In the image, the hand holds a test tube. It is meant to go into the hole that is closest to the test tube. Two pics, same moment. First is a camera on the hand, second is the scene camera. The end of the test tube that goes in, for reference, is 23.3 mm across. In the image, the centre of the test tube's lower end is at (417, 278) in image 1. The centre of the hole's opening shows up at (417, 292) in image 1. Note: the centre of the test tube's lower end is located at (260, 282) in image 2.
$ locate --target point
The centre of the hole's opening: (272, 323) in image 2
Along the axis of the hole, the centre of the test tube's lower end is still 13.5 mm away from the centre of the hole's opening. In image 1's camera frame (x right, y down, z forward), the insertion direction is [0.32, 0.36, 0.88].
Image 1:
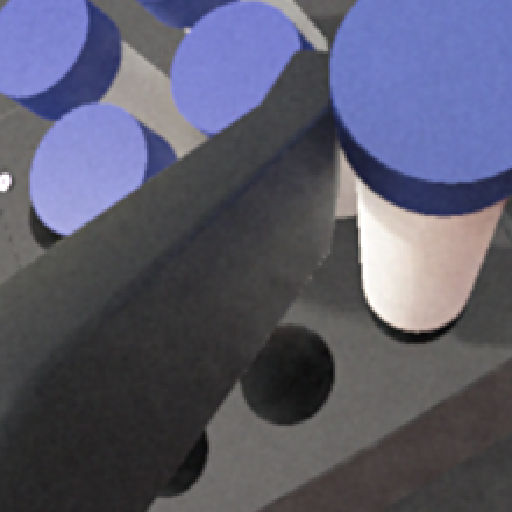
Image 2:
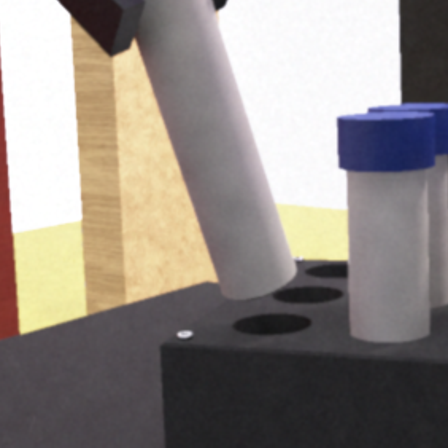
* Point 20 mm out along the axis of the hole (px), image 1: (390, 272)
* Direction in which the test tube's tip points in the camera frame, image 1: [0.00, 0.36, 0.93]
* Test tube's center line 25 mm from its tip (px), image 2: (235, 207)
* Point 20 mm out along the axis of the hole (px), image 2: (269, 258)
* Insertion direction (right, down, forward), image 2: [0.03, 0.99, 0.12]
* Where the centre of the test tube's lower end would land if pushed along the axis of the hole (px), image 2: (261, 326)
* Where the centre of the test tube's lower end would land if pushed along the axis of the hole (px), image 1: (434, 292)

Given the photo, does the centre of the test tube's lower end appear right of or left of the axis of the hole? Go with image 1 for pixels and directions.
Right

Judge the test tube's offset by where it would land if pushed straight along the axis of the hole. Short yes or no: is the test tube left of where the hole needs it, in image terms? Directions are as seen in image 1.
No

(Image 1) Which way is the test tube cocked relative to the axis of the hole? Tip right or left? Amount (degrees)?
19° left

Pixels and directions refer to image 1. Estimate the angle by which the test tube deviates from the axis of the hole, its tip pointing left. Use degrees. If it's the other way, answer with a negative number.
19

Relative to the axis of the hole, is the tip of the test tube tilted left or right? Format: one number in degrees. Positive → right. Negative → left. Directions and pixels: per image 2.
15

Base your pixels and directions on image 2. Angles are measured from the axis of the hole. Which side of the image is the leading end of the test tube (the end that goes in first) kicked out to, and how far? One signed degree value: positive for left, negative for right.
-15°

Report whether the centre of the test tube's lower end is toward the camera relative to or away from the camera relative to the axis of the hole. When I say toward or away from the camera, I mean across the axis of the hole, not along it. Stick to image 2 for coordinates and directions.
Toward
